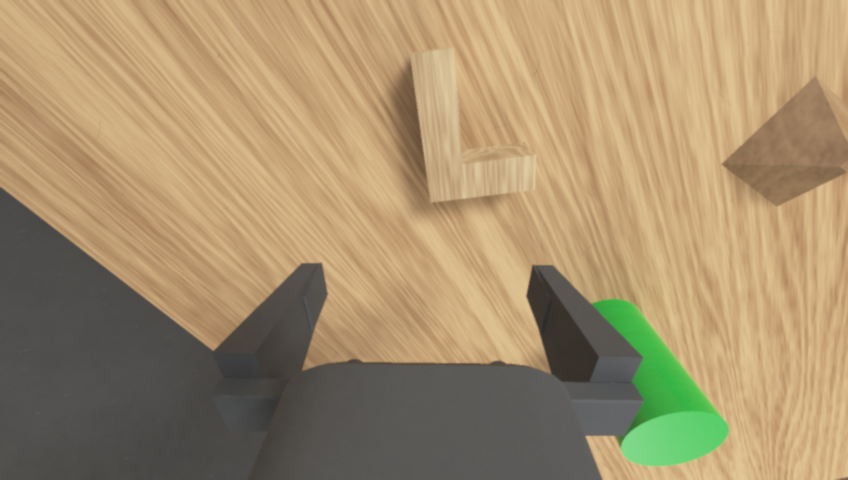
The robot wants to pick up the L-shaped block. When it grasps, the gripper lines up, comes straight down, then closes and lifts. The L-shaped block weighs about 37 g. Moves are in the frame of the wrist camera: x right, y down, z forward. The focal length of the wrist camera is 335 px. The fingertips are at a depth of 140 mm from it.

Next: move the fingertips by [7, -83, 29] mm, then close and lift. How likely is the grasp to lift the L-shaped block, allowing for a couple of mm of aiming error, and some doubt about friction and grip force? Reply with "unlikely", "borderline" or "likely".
borderline

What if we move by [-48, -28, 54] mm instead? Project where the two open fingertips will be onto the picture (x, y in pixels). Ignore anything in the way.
[269, 219] and [416, 221]

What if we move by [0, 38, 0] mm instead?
[325, 368] and [528, 371]

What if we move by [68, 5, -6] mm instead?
[491, 292] and [705, 294]

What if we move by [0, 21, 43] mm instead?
[348, 308] and [504, 310]
